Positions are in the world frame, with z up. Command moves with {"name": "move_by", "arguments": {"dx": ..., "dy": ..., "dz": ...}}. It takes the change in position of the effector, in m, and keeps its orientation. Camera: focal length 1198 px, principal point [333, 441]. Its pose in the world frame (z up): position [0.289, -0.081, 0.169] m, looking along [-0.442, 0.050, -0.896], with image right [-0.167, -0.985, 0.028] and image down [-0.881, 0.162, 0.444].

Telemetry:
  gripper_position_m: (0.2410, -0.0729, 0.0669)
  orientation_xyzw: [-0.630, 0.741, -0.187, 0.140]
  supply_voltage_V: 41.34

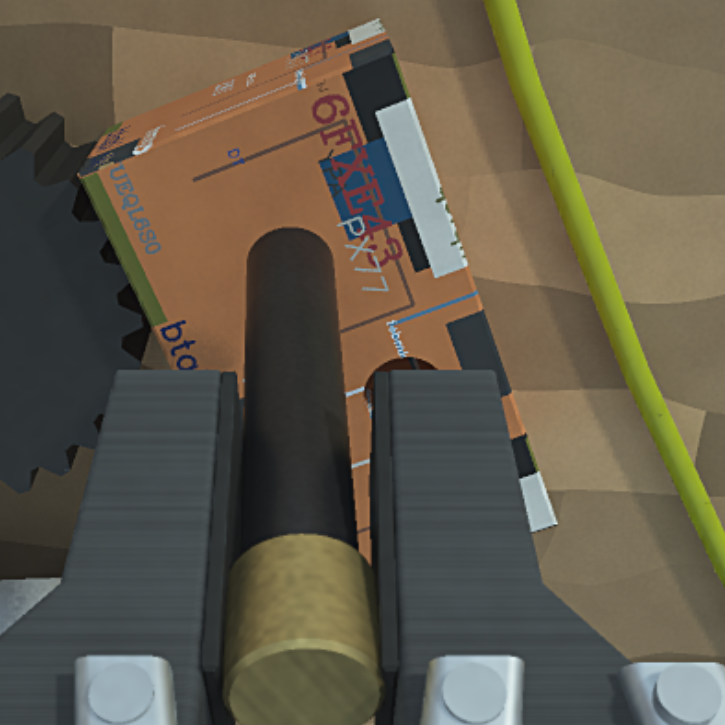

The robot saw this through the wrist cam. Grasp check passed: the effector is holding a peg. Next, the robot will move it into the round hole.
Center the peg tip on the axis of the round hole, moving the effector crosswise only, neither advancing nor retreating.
{"name": "move_by", "arguments": {"dx": -0.0228, "dy": -0.0110, "dz": 0.0000}}
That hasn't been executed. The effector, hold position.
{"name": "move_by", "arguments": {"dx": 0.0000, "dy": 0.0000, "dz": 0.0000}}
